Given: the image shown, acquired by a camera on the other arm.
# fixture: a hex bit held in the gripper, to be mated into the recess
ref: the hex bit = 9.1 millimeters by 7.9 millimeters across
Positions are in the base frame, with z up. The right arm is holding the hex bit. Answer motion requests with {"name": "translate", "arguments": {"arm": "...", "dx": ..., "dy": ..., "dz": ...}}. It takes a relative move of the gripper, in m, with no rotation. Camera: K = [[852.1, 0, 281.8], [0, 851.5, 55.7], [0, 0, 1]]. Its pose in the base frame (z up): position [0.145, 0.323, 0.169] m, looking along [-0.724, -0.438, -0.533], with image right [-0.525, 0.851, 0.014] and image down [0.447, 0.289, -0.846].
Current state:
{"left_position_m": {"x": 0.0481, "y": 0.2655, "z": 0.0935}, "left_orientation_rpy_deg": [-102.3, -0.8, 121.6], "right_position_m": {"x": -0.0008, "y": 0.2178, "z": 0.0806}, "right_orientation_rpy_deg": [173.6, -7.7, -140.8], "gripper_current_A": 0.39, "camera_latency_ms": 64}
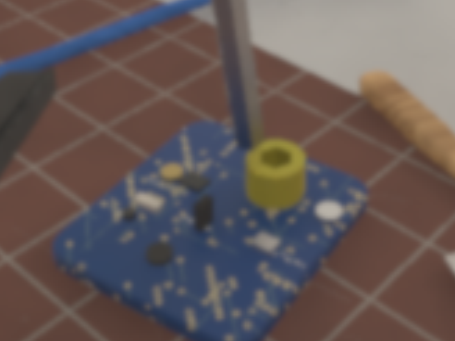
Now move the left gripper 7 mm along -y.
{"name": "translate", "arguments": {"arm": "left", "dx": 0.0000, "dy": -0.0070, "dz": 0.0000}}

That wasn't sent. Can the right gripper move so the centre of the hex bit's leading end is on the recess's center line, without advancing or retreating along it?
{"name": "translate", "arguments": {"arm": "right", "dx": -0.0029, "dy": 0.0068, "dz": 0.0000}}
